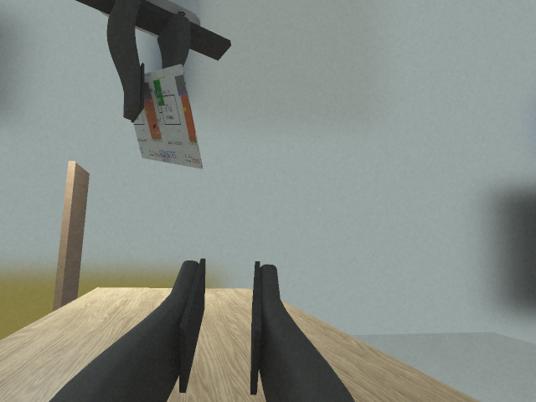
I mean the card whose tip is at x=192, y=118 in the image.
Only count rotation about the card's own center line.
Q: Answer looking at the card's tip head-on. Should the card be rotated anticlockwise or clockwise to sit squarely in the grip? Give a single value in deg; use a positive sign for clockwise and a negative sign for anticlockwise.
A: +25

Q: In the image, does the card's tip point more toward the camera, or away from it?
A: Toward

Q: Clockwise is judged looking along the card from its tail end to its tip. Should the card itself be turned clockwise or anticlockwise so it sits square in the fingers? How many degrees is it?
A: Anticlockwise, 25 degrees
